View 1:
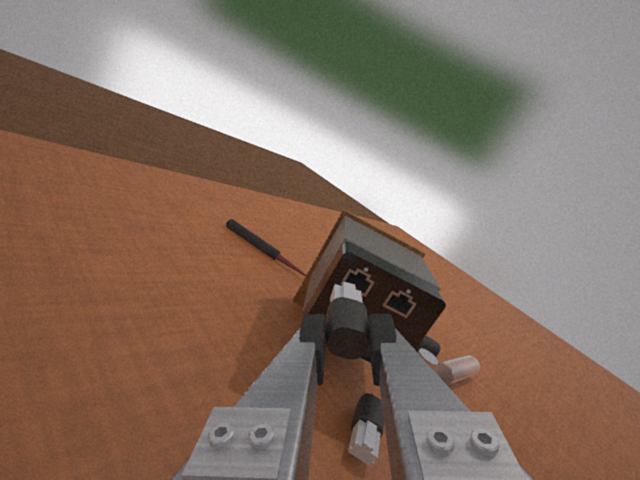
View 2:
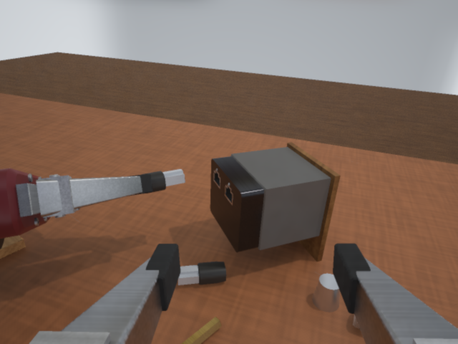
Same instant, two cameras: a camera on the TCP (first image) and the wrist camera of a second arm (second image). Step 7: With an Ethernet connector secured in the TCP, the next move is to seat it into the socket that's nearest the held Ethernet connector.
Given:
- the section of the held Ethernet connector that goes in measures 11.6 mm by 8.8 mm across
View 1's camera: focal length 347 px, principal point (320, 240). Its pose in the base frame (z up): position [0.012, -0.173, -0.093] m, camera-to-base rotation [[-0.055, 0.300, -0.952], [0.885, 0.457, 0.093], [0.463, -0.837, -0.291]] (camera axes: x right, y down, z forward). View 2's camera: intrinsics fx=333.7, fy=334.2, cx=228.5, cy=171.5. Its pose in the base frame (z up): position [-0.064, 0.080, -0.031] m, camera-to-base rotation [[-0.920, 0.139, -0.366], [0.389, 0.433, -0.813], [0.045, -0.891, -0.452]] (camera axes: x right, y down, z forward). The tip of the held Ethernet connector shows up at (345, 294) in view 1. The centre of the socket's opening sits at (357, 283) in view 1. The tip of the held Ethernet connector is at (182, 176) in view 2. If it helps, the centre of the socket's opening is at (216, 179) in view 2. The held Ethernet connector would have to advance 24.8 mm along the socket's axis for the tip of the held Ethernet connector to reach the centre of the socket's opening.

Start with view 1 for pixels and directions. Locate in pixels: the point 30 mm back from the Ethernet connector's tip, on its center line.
(347, 335)
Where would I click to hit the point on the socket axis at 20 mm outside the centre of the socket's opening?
(359, 301)
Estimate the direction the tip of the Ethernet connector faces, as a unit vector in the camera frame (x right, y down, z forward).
[0.05, -0.34, 0.94]
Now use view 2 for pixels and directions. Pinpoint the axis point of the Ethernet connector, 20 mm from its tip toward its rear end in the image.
(156, 181)
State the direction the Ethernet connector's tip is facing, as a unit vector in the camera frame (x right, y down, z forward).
[0.91, -0.18, 0.37]
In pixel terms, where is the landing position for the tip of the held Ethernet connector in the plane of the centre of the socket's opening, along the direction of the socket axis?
(213, 172)
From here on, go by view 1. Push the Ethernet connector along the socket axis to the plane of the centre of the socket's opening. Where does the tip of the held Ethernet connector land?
(345, 272)
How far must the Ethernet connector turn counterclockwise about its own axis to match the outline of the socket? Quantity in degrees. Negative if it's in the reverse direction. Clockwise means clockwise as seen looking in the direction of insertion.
-12
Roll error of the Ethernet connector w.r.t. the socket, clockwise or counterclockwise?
Counterclockwise
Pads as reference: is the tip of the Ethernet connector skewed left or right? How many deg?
Left, 1 degree
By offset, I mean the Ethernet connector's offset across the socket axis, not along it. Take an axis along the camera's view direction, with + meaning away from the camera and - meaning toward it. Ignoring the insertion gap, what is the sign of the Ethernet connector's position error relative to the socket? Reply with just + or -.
-
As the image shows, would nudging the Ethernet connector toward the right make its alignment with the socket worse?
No
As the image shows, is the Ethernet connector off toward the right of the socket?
No
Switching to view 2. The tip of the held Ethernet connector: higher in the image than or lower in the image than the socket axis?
Higher
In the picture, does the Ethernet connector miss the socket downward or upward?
It misses upward in the picture.
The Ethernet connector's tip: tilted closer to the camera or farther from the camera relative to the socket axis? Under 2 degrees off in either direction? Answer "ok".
ok
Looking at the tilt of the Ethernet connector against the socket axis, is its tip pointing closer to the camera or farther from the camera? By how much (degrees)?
Farther, 1 degree
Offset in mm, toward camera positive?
-6.0 mm
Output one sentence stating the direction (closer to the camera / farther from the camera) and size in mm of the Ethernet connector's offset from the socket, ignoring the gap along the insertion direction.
The Ethernet connector is 6.0 mm farther from the camera.
